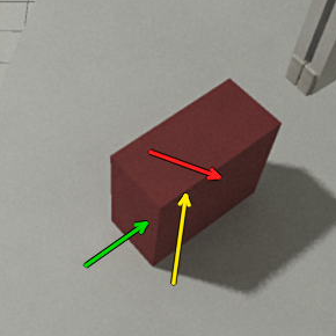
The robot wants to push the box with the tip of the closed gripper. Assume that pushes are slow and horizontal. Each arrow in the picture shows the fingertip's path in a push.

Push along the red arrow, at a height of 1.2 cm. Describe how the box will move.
It slides, and turns clockwise by about 35° (seen from above).
